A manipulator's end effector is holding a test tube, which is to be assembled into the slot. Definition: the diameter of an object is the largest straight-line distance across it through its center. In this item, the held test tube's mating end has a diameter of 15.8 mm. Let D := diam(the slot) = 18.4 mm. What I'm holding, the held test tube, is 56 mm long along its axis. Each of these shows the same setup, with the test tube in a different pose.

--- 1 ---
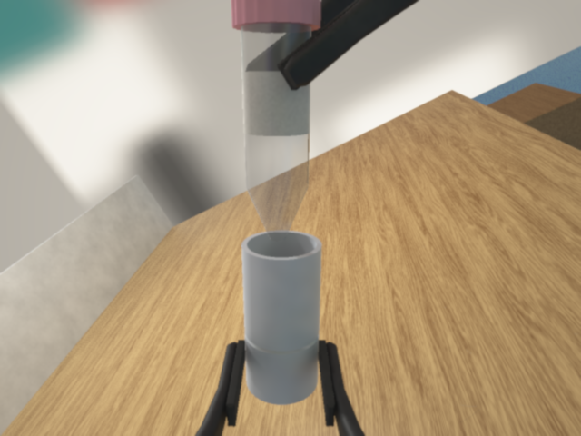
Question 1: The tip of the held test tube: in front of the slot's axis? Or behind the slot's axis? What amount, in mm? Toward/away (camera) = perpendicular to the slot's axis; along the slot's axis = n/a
in front, 0.5 mm
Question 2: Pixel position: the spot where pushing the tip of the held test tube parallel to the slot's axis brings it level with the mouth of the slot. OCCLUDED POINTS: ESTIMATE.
[277, 244]
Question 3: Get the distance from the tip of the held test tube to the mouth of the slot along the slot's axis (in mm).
1.6 mm

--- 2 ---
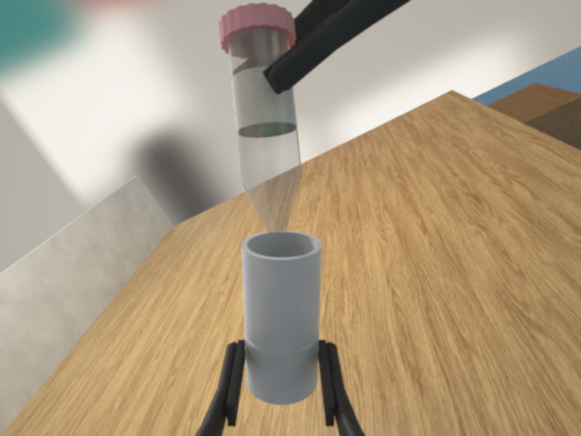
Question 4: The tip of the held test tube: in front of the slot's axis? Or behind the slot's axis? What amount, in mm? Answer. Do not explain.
in front, 1.4 mm
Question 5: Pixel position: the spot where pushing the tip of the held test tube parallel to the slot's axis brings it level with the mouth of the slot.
[277, 245]
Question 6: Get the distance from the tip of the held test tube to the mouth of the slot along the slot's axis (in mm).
2.9 mm

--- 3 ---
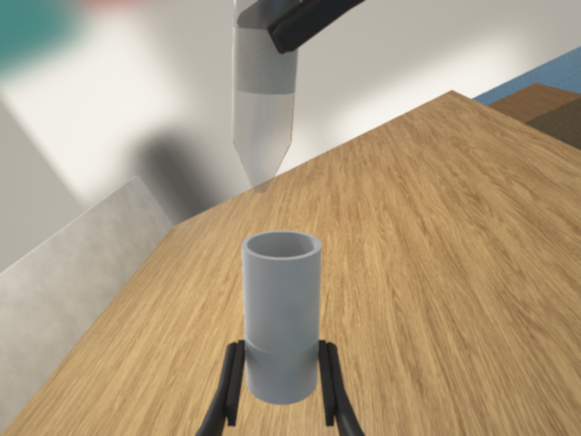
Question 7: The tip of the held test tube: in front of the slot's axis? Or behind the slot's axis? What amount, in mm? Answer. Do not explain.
behind, 10.9 mm
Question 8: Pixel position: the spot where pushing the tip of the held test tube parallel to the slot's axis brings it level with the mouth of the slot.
[260, 230]
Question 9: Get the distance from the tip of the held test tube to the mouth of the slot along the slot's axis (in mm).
11.7 mm

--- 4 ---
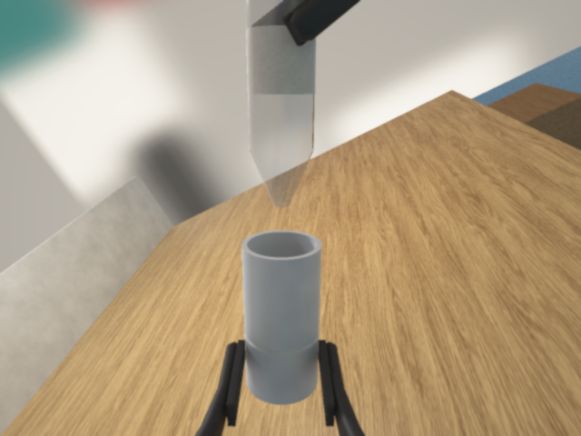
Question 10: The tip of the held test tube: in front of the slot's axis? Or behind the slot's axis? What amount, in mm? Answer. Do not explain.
0.0 mm
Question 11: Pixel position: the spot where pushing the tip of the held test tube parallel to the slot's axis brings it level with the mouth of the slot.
[281, 243]
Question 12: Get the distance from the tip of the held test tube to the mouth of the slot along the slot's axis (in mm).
10.5 mm

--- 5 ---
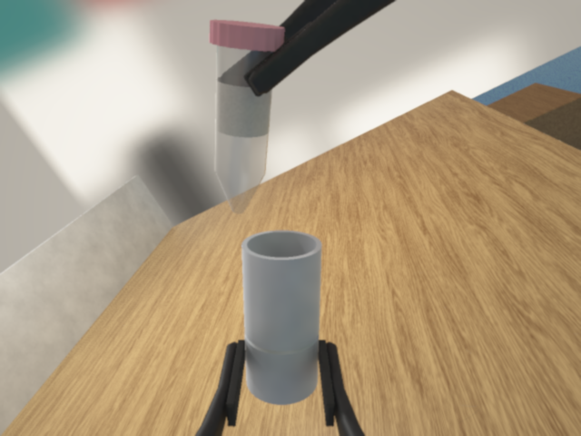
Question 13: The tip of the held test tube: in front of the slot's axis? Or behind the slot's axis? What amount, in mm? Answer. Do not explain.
behind, 28.6 mm
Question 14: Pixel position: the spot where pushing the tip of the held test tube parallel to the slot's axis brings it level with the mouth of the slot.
[238, 212]
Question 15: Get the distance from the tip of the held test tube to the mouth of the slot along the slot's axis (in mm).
0.5 mm

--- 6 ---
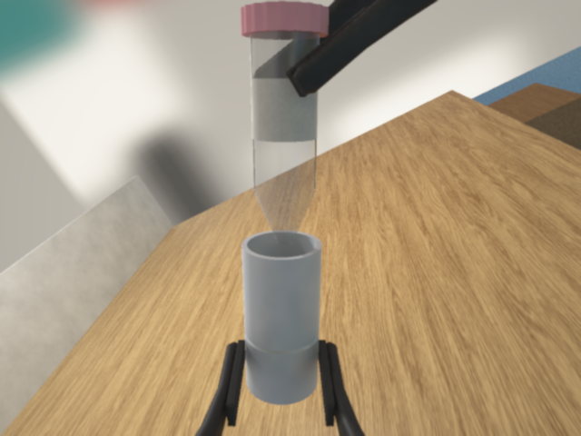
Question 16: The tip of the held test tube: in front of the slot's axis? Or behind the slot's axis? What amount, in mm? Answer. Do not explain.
behind, 0.6 mm
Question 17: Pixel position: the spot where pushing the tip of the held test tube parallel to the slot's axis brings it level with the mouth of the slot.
[284, 242]
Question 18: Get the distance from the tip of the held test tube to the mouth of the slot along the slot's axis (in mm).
0.2 mm

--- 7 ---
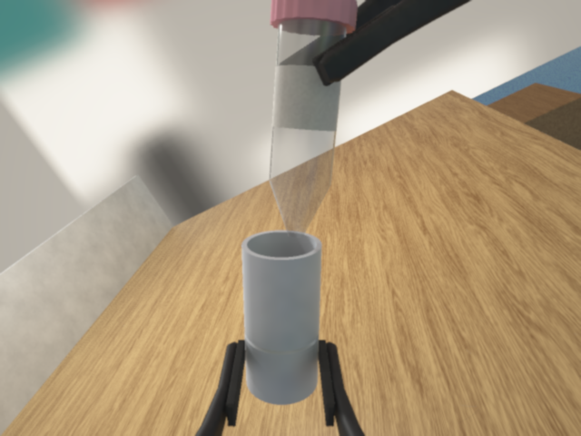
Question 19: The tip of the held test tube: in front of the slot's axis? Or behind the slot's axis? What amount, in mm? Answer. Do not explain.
in front, 0.2 mm
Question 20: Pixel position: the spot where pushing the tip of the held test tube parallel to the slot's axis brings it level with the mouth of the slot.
[295, 244]
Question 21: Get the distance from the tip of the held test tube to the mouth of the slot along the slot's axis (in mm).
2.4 mm
